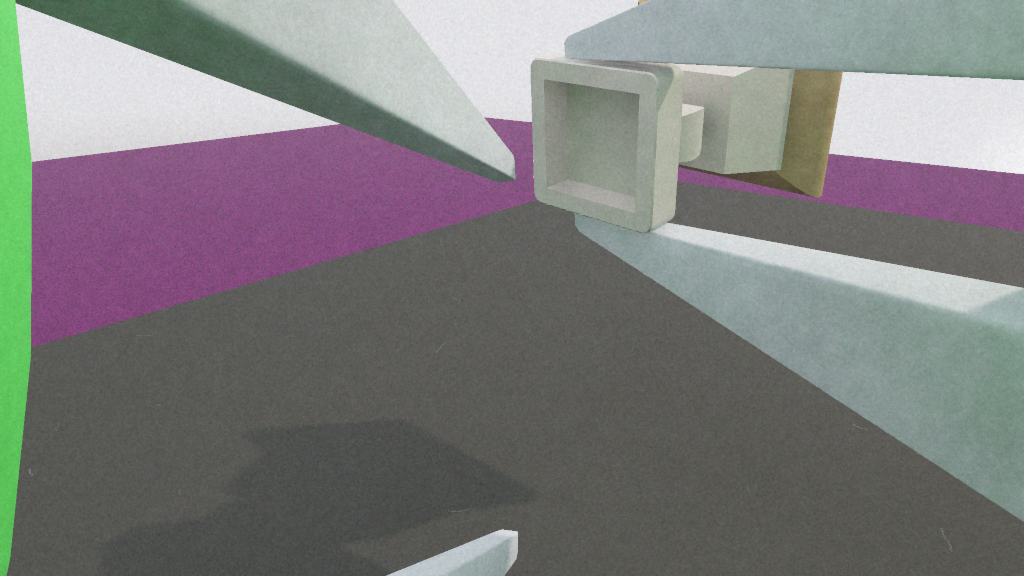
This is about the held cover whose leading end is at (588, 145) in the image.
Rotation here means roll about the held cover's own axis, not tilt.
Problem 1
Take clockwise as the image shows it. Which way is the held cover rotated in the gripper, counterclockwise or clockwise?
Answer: clockwise
